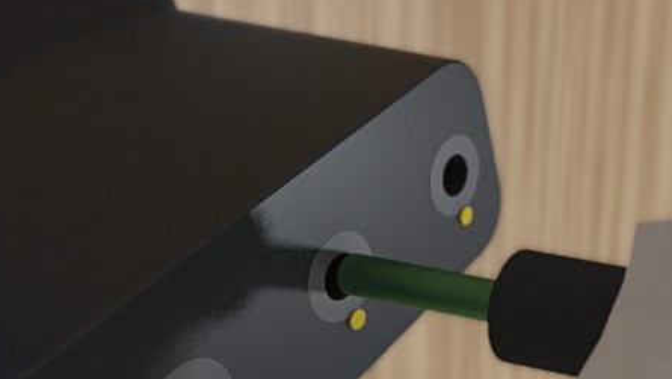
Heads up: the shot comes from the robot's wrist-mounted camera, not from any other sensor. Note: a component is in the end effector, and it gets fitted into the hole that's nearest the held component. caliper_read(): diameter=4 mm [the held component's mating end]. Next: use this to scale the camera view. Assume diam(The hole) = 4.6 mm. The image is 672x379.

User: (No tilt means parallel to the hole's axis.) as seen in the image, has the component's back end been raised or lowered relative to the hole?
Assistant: it's been raised.
